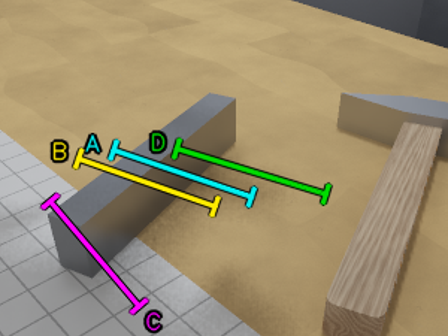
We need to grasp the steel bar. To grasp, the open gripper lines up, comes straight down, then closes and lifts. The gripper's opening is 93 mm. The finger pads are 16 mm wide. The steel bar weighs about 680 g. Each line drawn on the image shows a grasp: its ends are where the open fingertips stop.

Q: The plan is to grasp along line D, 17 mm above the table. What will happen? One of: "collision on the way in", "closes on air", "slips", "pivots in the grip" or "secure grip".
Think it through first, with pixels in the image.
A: Open fingertips: [176, 148] and [325, 194]
Way in: a finger hits the steel bar at [167, 134].
Answer: collision on the way in
